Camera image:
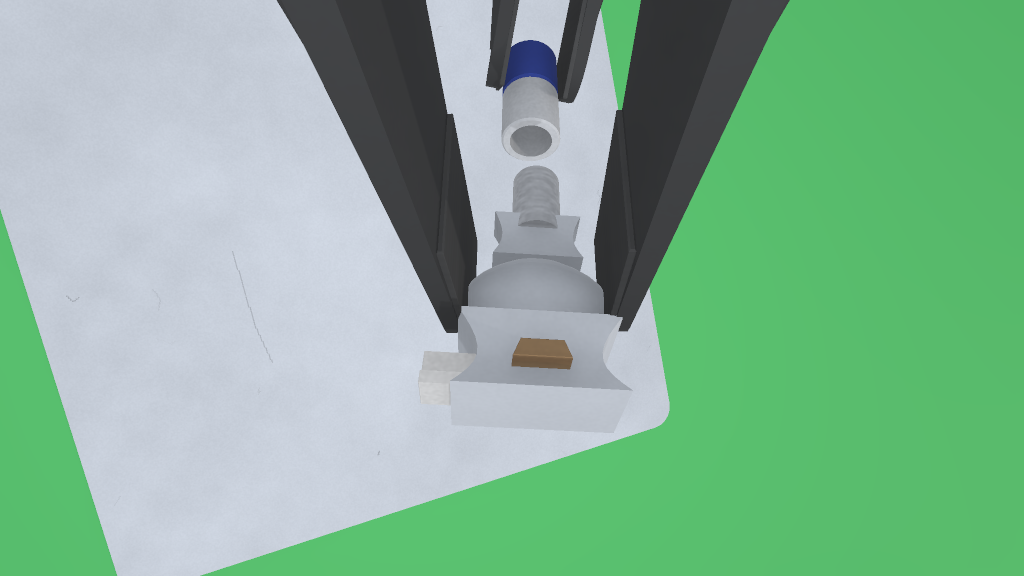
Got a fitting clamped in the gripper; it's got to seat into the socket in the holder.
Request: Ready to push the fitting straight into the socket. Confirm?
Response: Not yet. Swing the fitting's back end 8 deg further from the camera, pivoting on its leading end. Shift the fitting 1 mm to the left and 4 mm further from the camera. Then push it straight in.

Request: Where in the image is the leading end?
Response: x=536, y=182

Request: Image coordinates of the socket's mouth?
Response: x=530, y=141

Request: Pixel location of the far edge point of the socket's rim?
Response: x=531, y=156

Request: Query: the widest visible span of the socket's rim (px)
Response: 42 px

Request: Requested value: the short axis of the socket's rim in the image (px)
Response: 31 px

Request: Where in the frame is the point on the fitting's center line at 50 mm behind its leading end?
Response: x=537, y=408

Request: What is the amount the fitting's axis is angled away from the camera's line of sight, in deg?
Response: 40 deg

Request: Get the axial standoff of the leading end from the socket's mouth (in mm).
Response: 16 mm

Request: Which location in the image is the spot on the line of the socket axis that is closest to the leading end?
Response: x=531, y=195

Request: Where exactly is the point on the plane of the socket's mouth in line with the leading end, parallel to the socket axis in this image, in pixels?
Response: x=535, y=127

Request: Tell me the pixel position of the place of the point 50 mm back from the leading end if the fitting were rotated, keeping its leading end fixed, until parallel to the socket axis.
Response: x=540, y=426
